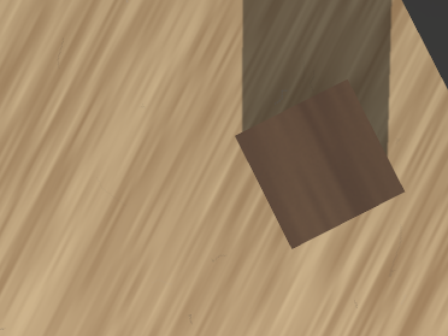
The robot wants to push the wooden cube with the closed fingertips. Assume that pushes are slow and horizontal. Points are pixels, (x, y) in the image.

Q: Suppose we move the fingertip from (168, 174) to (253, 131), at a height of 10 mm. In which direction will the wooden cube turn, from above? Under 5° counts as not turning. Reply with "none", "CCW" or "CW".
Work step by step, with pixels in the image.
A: In the image, it goes mostly right.
The center of mass is at (316, 163).
The push's line passes above the center of mass.
Pushing right, above the center of mass, turns it clockwise.
Answer: CW
